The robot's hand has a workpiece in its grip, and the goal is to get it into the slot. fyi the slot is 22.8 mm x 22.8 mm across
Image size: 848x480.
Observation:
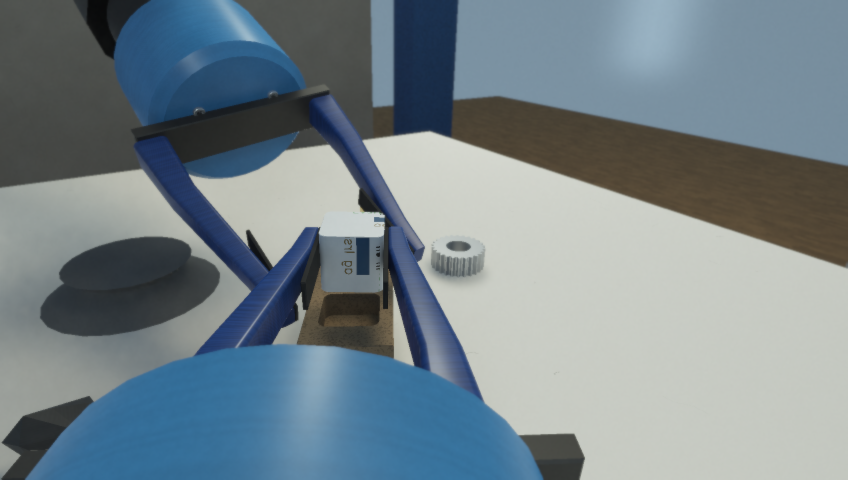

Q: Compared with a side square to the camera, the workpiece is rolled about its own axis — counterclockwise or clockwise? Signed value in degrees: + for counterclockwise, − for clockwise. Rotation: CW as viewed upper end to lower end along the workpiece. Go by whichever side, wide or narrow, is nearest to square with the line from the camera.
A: -4
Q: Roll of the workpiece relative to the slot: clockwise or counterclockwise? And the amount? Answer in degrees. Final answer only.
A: 0°
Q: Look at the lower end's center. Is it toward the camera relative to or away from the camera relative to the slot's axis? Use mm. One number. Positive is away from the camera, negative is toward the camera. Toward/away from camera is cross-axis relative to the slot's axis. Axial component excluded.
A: -4.1
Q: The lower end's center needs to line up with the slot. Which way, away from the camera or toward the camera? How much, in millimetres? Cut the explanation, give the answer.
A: 4.1 mm away
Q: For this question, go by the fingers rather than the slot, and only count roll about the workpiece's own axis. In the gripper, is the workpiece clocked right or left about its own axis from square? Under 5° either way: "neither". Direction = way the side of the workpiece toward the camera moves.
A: neither
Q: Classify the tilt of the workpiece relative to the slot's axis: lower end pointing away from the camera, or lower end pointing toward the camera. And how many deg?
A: 0°
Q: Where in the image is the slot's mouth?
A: (350, 309)
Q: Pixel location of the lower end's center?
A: (354, 276)
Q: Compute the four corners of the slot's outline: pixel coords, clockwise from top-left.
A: (324, 293), (380, 293), (379, 325), (316, 326)
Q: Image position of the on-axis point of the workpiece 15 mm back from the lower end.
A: (353, 240)
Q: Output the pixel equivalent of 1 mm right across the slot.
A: 2.6
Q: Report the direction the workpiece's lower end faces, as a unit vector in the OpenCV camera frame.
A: [-0.05, 0.90, 0.43]
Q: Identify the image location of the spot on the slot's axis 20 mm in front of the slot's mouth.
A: (348, 263)
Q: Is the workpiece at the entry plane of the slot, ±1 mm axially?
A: No
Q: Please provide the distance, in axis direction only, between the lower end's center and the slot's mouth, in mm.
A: 16.6
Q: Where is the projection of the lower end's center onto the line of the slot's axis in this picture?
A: (348, 271)
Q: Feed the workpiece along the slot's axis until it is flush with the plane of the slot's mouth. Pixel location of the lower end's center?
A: (355, 314)
